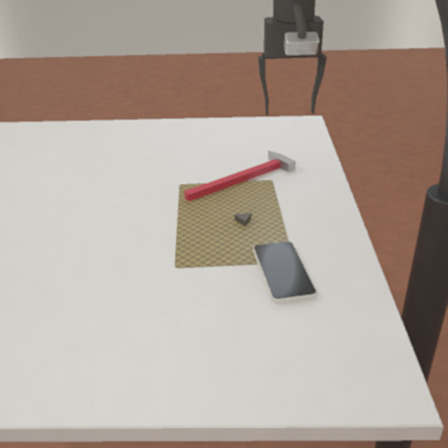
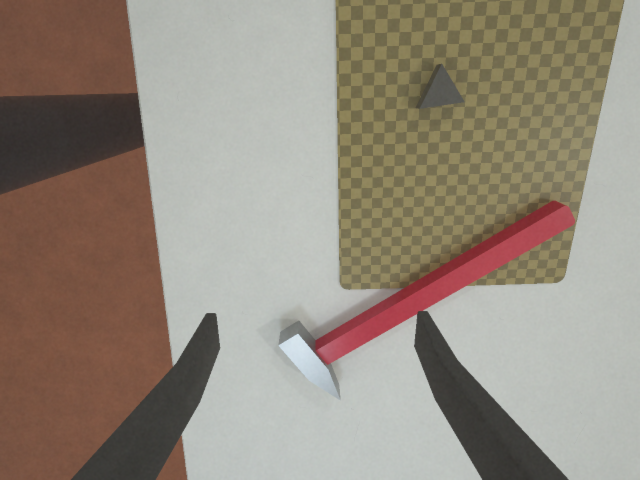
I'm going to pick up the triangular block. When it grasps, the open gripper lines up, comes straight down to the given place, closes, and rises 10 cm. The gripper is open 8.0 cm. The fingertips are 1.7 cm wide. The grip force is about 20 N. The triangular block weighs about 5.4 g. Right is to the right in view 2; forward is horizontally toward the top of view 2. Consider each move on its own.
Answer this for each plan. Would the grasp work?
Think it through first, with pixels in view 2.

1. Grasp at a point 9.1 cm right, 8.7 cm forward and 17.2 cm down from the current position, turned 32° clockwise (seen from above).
Open fingertips: (395, 64) and (480, 125)
Their height above the table: 0.6 cm
Way in: clear.
The fingers overlap it by 0.7 cm from their tips.
Width at the pads: 2.8 cm
Once gripped, the pads press on it about 5° from head-on.
Weight: about 5.4 g
Center of mass: (439, 91), 0.3 cm horizontally from the middle of where it's gripped
The pads can hold that.
Answer: Yes

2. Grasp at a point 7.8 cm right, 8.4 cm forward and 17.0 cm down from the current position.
Open fingertips: (367, 100) and (476, 99)
Their height above the table: 0.8 cm
Way in: clear.
The fingers overlap it by 0.5 cm from their tips.
Width at the pads: 3.2 cm
Once gripped, the pads press on it head-on.
Weight: about 5.4 g
Center of mass: (439, 91), 0.5 cm horizontally from the middle of where it's gripped
The pads can hold that.
Answer: Yes
